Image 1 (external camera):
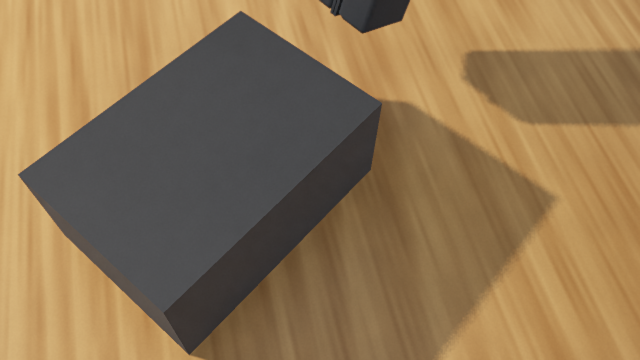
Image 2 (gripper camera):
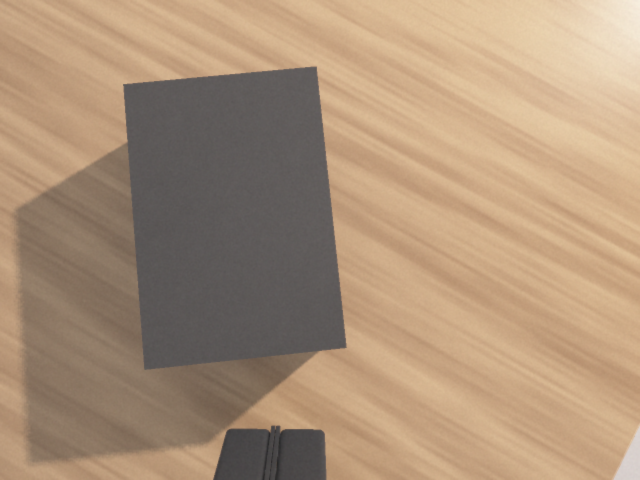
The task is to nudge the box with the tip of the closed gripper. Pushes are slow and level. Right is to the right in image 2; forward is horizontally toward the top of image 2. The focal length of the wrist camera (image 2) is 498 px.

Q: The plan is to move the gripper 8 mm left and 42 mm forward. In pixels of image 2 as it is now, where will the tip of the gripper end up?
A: (252, 320)

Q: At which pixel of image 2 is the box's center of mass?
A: (241, 221)

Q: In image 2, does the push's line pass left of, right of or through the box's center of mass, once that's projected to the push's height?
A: Through it

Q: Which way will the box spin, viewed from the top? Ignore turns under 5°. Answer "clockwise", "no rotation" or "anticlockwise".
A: no rotation
